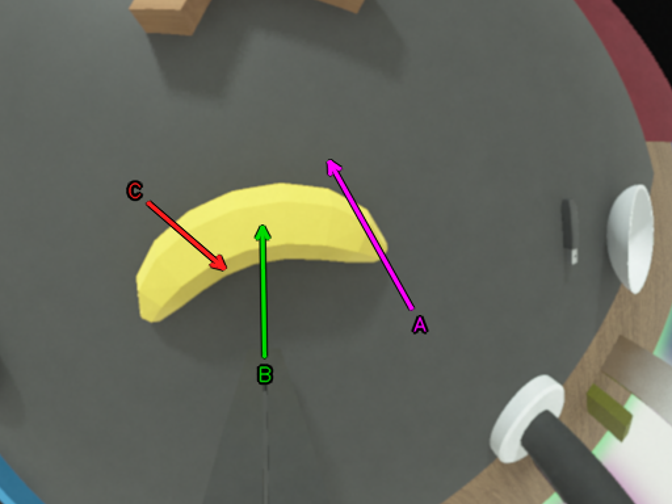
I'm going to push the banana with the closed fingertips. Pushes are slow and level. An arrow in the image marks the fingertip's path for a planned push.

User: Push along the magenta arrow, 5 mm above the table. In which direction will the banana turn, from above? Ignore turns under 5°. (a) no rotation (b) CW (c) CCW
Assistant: c
